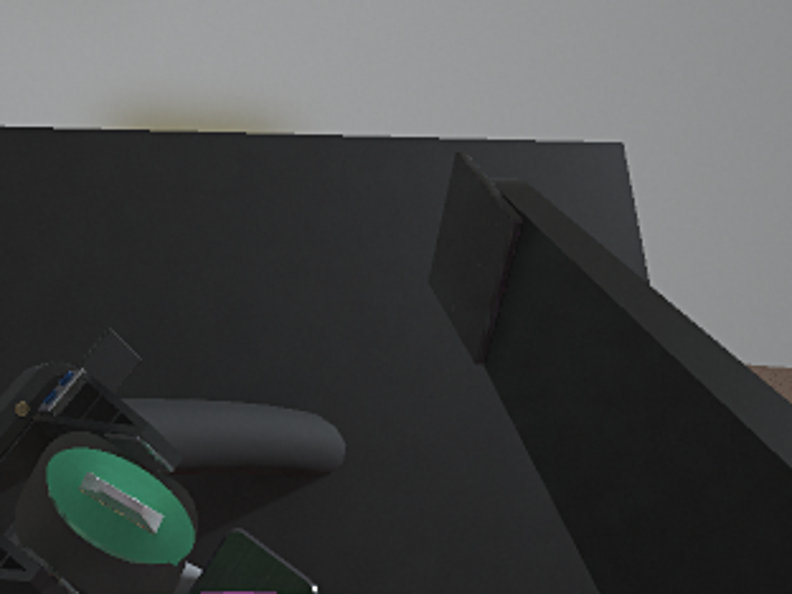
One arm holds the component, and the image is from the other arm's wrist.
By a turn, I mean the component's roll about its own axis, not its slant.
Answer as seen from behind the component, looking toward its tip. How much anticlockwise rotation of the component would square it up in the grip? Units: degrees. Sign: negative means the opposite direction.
11

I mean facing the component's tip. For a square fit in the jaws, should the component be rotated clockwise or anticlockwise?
clockwise

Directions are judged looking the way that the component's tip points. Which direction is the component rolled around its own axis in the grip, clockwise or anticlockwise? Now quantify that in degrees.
clockwise, 11°

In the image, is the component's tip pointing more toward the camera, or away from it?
toward
